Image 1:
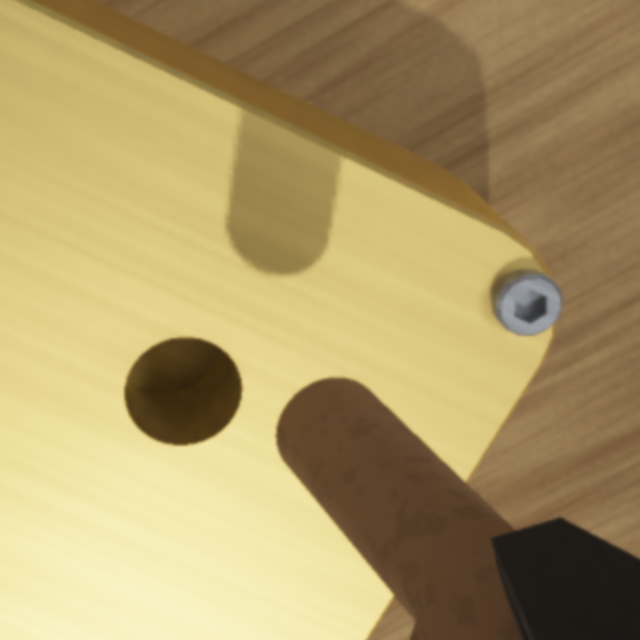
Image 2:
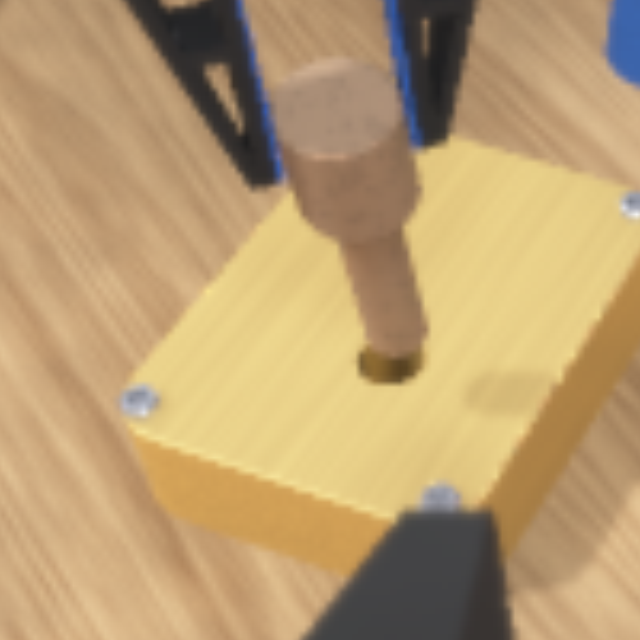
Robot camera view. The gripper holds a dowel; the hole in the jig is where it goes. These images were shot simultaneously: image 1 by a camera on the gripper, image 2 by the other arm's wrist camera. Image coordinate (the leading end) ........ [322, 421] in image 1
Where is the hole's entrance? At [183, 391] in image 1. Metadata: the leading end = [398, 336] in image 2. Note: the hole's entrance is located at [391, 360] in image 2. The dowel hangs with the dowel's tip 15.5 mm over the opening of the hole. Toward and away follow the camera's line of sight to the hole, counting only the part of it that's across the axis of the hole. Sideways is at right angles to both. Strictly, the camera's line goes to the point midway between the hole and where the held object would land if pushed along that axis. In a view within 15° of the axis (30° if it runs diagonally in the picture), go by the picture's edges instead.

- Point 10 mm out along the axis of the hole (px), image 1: [198, 436]
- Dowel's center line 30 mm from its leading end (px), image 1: [488, 601]
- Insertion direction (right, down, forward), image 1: [0.00, -0.31, 0.95]
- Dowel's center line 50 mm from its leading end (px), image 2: [339, 123]
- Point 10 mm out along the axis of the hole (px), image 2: [382, 317]
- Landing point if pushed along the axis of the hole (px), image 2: [412, 402]
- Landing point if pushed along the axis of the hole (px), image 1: [287, 354]
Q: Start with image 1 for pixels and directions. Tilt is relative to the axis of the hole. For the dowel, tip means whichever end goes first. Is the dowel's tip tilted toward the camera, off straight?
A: Yes.
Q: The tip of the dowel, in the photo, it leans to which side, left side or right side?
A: left
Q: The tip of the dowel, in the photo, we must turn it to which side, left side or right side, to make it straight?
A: right
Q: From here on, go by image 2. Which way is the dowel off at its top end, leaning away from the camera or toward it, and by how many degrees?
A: Toward the camera, 9.8°
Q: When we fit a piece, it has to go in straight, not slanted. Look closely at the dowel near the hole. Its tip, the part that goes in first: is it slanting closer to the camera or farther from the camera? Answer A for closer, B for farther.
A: B
